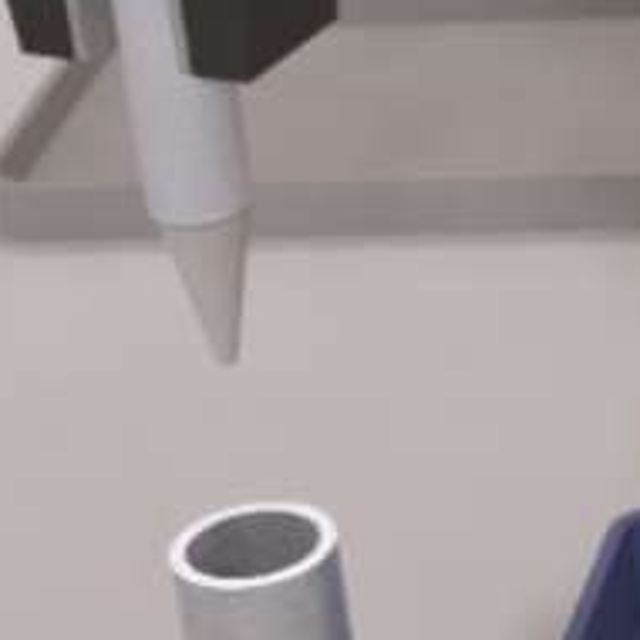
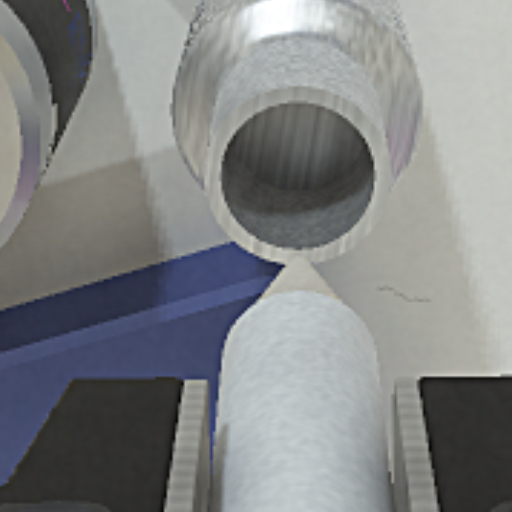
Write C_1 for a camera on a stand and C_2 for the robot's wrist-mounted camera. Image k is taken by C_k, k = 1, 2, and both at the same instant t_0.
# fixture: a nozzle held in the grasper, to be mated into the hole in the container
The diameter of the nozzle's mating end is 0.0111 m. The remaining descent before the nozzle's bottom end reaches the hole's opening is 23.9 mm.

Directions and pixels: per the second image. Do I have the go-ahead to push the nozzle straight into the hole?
Yes. It's lined up and straight, so push it straight in.
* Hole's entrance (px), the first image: (253, 544)
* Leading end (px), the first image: (228, 362)
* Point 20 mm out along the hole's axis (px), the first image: (228, 395)
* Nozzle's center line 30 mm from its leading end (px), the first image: (189, 128)
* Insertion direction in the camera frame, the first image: [0.07, 0.91, 0.41]
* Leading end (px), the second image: (298, 268)
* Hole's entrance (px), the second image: (297, 176)
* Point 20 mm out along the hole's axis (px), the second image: (297, 243)
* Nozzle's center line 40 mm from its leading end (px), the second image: (300, 483)
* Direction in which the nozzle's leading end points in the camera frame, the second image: [0.00, -0.23, 0.97]
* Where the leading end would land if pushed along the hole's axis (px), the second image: (298, 185)
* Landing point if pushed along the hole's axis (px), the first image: (257, 540)
